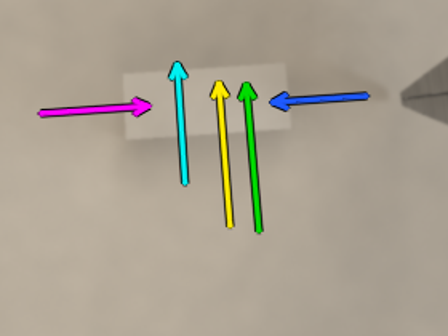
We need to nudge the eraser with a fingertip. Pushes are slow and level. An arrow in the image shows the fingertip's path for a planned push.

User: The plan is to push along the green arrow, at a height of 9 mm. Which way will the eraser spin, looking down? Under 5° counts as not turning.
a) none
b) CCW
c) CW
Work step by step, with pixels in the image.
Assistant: The push goes from (258, 230) to (246, 85).
In the image, it goes mostly up.
The center of mass is at (205, 101).
The push's line passes right of the center of mass.
Pushing up, right of the center of mass, turns it counterclockwise.
Answer: b
